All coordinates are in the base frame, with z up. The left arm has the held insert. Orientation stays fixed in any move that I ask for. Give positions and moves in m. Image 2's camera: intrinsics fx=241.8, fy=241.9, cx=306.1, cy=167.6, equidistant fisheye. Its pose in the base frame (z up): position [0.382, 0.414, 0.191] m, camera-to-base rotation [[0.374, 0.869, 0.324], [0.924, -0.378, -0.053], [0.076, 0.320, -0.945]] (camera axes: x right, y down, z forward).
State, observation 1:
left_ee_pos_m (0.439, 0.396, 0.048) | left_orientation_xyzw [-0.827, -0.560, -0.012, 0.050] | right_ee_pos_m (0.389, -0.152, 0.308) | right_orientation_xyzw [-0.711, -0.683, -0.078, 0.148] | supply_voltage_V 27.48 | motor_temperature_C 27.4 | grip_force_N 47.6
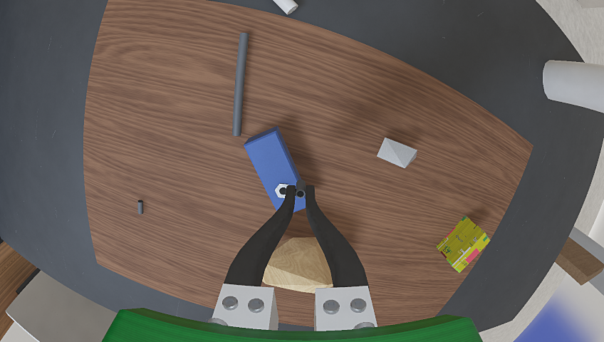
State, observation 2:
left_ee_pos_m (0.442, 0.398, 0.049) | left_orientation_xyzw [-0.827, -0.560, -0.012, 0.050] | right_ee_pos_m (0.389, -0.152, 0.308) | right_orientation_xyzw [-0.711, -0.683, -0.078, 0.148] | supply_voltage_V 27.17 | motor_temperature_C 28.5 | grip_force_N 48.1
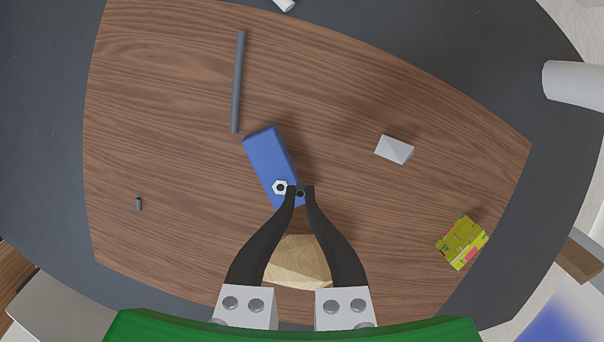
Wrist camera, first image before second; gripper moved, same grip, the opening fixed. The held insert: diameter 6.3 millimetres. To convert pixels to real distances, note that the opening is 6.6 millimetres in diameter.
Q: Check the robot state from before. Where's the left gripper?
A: (0.442, 0.398, 0.049)

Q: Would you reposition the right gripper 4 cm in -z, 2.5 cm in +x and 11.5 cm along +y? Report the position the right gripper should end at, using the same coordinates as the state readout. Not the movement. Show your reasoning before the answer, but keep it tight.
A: Now at (0.389, -0.152, 0.308)
Move by (0.025, 0.115, -0.040)
x: 0.389 + 0.025 = 0.414
y: -0.152 + 0.115 = -0.037
z: 0.308 - 0.040 = 0.268
So: (0.414, -0.037, 0.268)

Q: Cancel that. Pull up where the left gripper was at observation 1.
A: (0.439, 0.396, 0.048)
